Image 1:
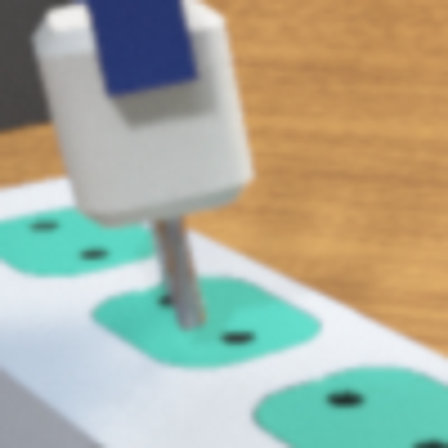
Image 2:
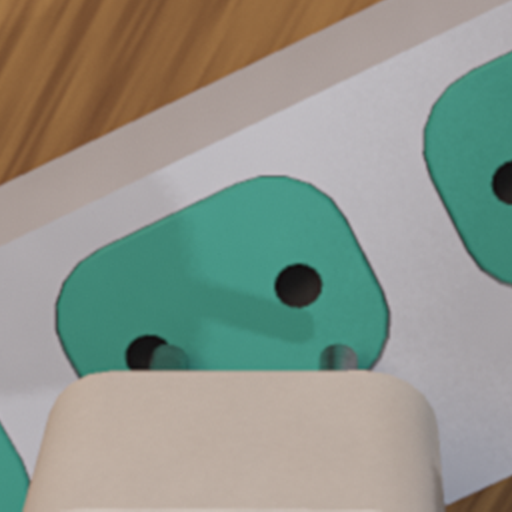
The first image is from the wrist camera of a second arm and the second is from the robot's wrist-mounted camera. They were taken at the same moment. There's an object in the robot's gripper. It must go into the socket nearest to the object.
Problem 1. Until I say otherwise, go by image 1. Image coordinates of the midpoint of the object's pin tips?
[185, 310]
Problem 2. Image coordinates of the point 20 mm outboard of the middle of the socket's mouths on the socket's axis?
[197, 193]
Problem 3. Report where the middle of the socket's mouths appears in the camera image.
[205, 318]
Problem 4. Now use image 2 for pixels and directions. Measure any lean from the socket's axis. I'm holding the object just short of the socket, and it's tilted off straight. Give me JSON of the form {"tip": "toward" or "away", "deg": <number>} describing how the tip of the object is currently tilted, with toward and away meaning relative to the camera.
{"tip": "toward", "deg": 7}
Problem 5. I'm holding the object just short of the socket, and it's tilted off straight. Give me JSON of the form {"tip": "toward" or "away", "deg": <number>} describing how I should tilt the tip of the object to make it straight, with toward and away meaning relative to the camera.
{"tip": "away", "deg": 7}
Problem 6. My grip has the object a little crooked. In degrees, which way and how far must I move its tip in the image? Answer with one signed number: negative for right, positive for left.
7°
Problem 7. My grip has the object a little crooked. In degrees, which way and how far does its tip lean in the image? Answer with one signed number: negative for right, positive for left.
-7°
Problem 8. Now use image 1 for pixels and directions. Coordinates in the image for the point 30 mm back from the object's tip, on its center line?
[142, 112]
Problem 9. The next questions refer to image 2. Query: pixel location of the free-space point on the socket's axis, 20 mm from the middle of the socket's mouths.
[231, 406]
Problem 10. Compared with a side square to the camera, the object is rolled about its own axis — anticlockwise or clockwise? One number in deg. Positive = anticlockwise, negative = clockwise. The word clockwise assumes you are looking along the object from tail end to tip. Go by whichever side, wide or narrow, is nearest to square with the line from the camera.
7
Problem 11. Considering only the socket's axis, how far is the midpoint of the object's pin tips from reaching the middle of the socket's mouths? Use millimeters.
3.0 mm
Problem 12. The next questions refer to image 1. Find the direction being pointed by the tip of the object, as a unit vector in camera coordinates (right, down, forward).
[0.15, 0.90, 0.41]
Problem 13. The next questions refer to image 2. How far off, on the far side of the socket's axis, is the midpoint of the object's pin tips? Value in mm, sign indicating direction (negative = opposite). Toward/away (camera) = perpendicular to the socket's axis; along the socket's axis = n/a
3.5
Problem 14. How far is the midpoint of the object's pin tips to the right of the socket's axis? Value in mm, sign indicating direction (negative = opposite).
3.0
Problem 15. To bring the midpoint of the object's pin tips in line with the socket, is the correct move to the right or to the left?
left
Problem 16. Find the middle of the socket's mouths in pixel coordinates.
[223, 321]
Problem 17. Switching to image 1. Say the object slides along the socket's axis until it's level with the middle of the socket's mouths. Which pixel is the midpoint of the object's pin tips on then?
[186, 328]
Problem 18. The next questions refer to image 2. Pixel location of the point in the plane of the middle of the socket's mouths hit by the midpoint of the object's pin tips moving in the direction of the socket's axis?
[252, 346]
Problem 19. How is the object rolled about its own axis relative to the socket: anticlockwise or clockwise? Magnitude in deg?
clockwise, 24°
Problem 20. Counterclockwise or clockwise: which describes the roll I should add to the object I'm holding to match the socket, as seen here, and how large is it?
Counterclockwise, 24°.
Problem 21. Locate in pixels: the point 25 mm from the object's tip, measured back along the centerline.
[241, 502]
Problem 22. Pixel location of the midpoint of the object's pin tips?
[254, 357]
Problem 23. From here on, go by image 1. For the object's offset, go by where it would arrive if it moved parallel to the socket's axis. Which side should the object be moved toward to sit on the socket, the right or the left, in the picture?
right
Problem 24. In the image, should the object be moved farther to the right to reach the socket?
Yes
